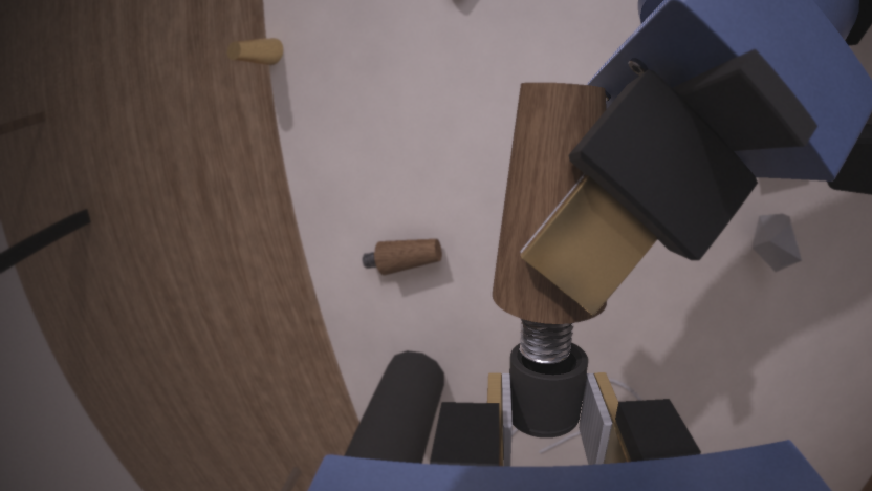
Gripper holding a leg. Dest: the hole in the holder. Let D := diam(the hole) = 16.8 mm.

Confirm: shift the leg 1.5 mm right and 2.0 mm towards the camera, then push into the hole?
Yes. It's already straight, so go ahead.
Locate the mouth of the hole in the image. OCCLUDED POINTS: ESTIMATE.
(549,356)
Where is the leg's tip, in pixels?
(544,350)
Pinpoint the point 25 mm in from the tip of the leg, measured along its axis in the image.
(551,274)
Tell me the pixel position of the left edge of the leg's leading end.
(521,348)
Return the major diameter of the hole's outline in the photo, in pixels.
55
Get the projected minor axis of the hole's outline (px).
30
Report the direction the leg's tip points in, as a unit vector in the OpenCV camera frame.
[-0.03, 0.92, 0.40]
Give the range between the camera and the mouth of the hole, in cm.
12.5 cm
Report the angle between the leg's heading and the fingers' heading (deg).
38
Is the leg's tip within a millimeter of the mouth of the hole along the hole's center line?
Yes
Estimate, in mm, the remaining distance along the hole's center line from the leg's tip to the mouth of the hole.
0.6 mm
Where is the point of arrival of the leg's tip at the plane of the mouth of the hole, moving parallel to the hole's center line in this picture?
(544,352)
